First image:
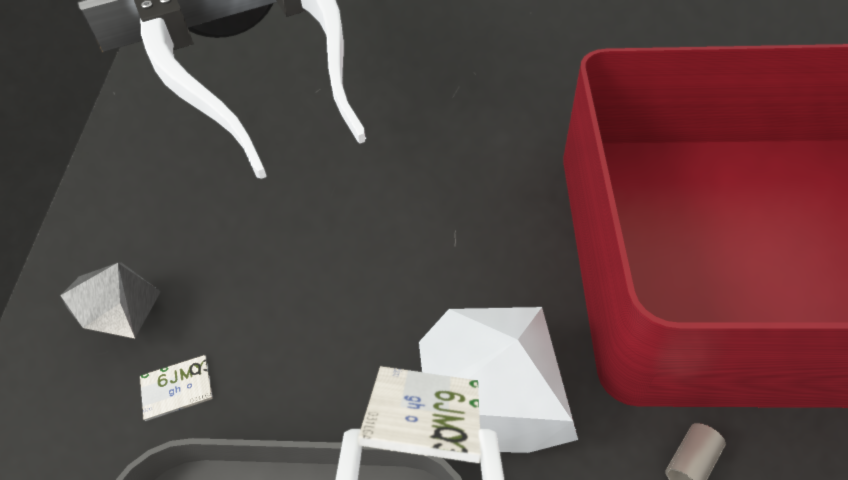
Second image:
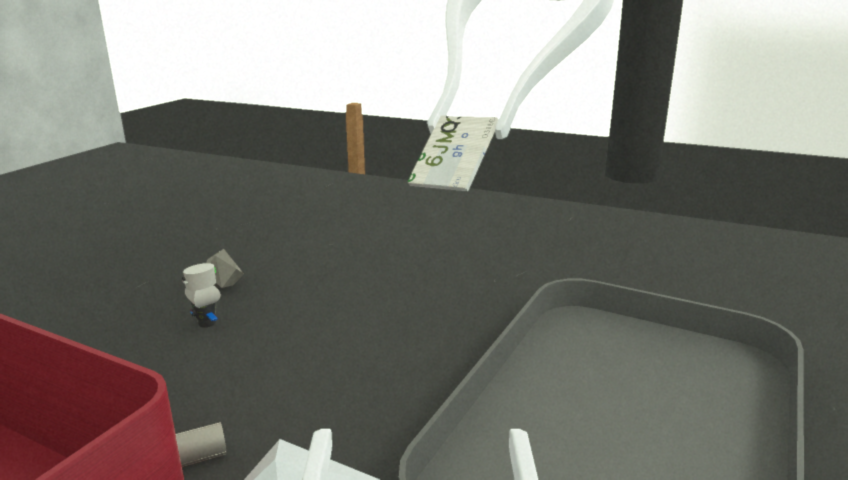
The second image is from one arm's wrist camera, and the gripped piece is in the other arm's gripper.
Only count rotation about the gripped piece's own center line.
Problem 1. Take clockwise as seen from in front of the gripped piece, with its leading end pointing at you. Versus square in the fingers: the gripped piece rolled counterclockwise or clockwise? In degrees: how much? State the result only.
6.9 degrees counterclockwise
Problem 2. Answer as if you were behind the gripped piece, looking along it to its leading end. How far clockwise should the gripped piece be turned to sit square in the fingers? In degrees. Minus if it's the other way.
-6.9
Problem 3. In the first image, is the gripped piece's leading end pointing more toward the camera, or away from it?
away
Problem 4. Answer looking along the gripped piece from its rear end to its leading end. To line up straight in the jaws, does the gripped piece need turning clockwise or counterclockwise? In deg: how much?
6.9 degrees counterclockwise
